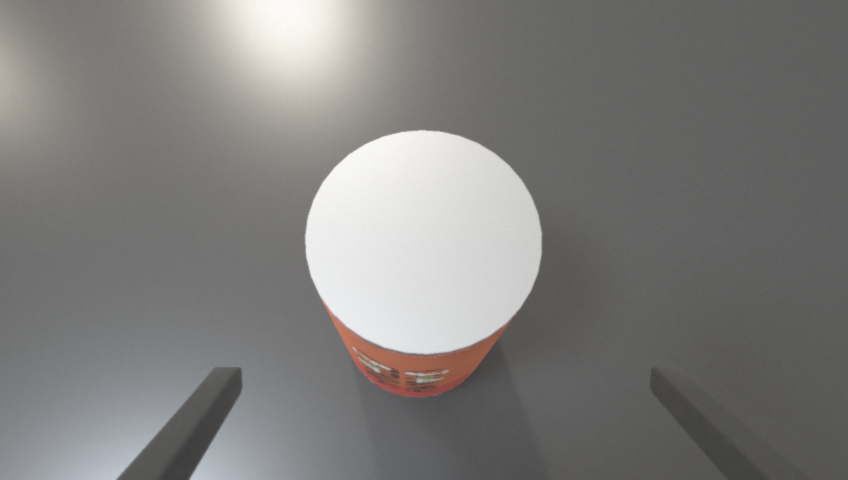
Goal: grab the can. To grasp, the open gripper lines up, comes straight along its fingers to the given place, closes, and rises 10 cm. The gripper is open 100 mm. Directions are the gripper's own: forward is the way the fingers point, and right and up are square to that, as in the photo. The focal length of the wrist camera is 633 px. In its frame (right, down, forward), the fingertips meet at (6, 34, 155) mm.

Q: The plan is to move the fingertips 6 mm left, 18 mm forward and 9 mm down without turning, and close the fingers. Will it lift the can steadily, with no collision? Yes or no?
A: No
